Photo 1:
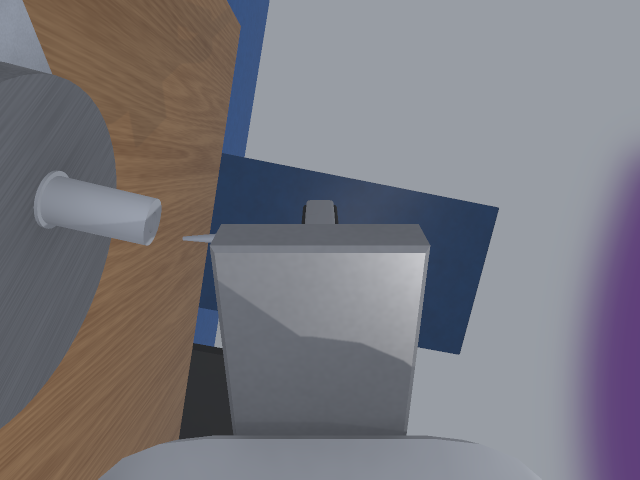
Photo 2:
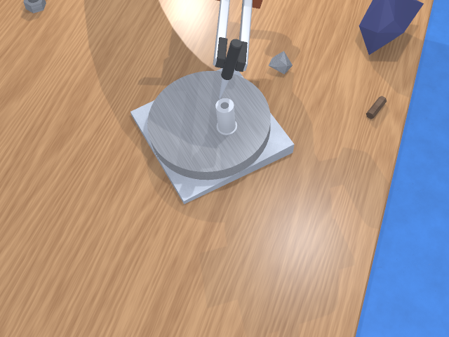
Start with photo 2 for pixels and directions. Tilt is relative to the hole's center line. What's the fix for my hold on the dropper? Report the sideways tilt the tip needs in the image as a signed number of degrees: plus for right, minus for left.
14.2°
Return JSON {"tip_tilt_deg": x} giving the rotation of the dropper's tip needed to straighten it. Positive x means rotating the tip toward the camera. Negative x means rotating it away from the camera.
{"tip_tilt_deg": 2.5}
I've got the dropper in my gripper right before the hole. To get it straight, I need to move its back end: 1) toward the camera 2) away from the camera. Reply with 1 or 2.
2
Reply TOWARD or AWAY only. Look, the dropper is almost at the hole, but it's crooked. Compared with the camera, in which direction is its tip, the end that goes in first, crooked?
AWAY
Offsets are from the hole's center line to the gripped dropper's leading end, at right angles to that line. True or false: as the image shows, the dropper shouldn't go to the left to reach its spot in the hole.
True
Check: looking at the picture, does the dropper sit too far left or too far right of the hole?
Too far left
